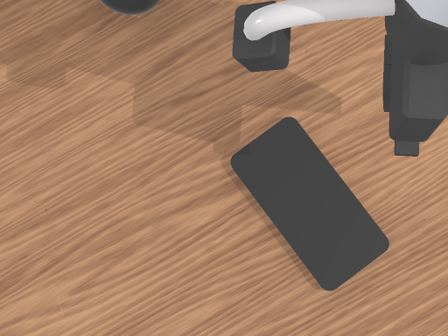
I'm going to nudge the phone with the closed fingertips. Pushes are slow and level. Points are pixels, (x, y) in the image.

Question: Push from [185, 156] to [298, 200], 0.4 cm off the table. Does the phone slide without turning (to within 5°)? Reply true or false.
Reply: false
